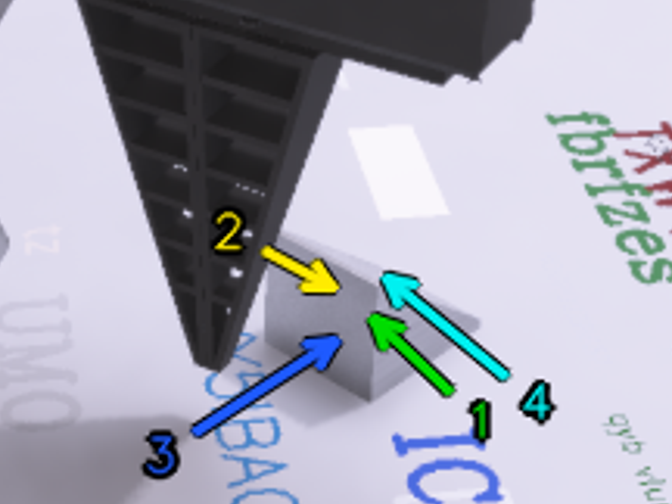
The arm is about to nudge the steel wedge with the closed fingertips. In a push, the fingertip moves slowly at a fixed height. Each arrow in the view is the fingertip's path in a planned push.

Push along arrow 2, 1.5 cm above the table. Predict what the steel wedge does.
It slides along with almost no turn.

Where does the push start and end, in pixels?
From [266, 251] to [332, 287]
